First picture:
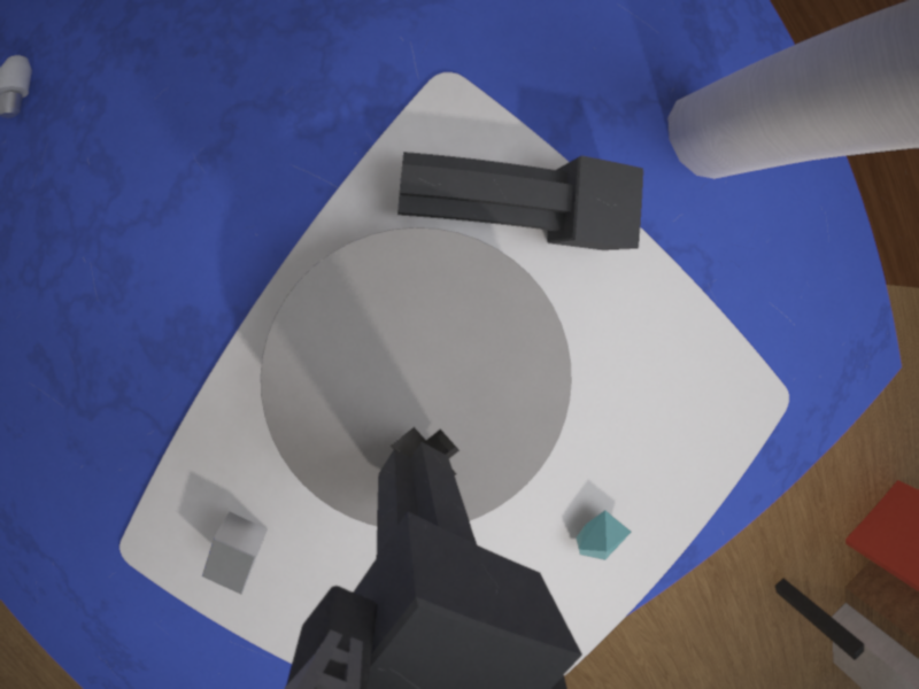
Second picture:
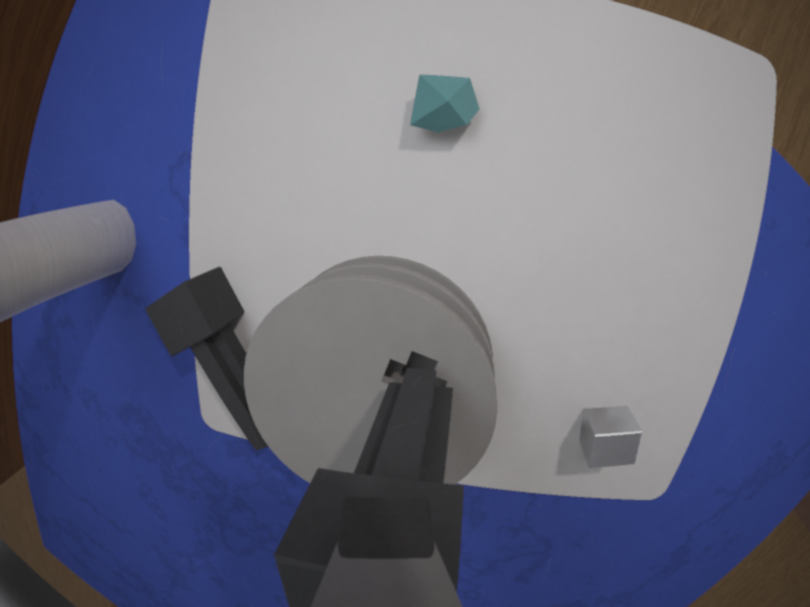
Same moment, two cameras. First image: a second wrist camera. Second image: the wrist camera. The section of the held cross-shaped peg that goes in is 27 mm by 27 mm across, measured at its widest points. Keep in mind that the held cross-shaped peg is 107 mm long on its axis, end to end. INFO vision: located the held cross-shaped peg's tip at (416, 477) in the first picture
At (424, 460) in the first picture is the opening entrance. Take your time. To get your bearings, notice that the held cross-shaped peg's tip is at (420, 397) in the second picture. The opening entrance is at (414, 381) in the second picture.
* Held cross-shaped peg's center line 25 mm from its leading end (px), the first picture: (421, 507)
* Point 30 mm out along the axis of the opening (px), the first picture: (430, 492)
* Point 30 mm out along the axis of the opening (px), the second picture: (404, 417)
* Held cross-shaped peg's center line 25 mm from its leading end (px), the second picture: (412, 430)
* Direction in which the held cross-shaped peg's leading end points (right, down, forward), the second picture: [0.14, -0.30, 0.94]
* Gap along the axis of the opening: 11 mm
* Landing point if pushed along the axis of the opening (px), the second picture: (423, 385)
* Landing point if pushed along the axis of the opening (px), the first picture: (415, 466)
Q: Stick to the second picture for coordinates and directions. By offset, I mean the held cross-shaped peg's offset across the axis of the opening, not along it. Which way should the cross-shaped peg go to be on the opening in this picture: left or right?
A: left
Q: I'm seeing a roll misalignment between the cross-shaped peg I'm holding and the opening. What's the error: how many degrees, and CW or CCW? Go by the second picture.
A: 19° CCW
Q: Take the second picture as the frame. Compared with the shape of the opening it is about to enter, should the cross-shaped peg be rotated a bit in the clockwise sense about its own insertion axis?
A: Yes
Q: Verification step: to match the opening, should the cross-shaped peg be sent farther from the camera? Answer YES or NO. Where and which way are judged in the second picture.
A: NO
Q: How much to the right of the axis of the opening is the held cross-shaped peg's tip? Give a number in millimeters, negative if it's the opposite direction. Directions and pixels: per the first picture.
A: -4
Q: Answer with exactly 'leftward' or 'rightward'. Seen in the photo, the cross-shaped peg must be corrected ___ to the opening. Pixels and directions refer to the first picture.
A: rightward
